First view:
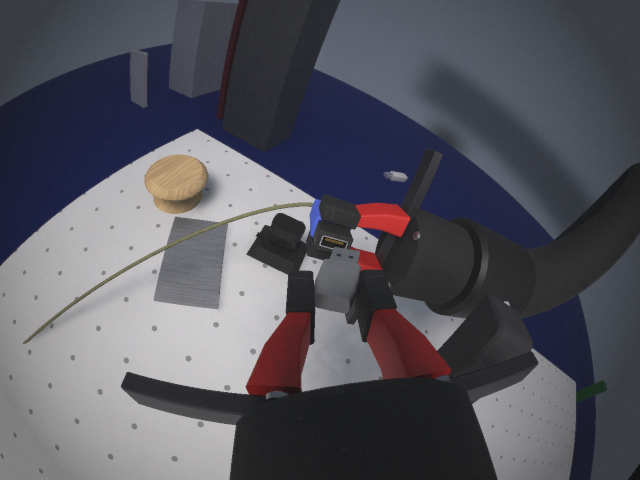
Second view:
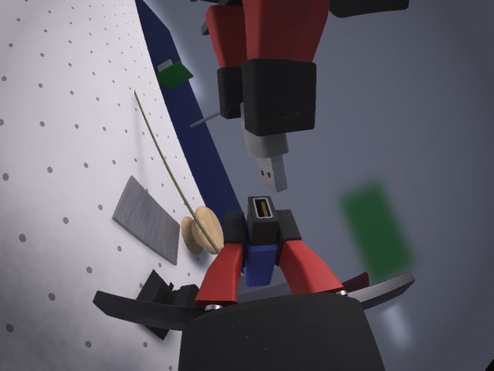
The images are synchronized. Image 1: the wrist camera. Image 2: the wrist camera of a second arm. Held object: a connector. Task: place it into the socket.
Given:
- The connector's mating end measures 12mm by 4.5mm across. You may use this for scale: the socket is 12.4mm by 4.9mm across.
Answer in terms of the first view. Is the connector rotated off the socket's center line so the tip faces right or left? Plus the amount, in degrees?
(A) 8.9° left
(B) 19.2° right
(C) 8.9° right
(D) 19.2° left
B
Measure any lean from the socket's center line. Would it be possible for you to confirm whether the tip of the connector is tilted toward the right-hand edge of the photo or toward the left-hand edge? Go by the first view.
It is tilted toward the right-hand edge.
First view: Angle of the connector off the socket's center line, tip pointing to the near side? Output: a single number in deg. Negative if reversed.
1.7
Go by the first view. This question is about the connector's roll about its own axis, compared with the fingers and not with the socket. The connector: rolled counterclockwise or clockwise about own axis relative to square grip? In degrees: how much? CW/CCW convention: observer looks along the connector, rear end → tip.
0.9° counterclockwise
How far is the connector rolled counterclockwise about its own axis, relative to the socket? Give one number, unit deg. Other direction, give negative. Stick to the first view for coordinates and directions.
16.5
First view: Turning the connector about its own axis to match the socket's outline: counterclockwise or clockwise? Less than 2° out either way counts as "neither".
clockwise
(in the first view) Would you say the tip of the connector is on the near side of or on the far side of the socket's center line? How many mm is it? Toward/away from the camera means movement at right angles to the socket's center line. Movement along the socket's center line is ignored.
0.2 mm to the near side
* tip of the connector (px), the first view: (346, 252)
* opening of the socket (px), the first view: (333, 243)
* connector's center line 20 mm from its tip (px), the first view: (337, 282)
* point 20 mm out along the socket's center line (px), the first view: (338, 266)
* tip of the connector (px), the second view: (274, 187)
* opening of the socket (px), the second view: (262, 207)
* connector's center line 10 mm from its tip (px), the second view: (269, 160)
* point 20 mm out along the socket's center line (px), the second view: (265, 161)
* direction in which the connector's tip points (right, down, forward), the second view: [0.21, 0.95, 0.22]
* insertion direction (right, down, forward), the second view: [-0.01, 0.89, 0.46]
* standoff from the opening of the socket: 11.4 mm
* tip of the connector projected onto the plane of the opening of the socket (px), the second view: (271, 213)
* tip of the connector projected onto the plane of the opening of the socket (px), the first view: (343, 240)
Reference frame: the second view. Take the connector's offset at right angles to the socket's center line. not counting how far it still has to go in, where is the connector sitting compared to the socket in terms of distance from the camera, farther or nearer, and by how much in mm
nearer, 3.2 mm
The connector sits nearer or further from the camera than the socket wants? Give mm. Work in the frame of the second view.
Nearer, 3.2 mm.
